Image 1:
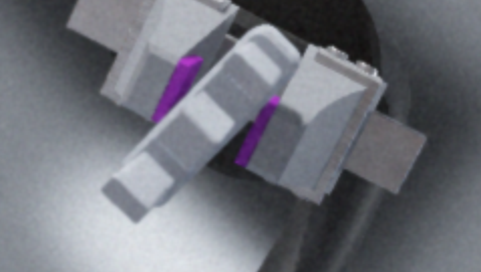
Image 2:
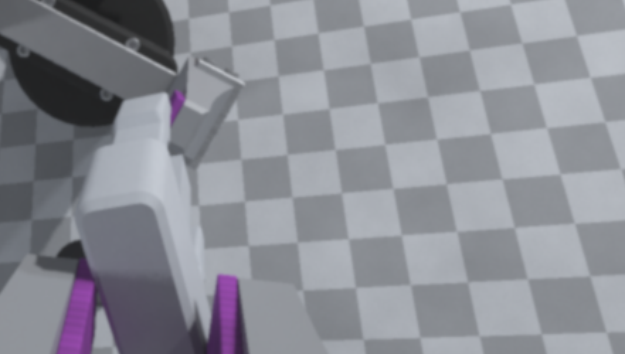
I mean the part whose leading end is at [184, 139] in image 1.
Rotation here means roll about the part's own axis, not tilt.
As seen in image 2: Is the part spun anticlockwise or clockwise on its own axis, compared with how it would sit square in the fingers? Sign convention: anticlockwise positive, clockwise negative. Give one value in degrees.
+18
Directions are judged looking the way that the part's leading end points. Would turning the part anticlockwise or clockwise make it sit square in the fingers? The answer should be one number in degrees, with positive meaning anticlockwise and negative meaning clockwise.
-18
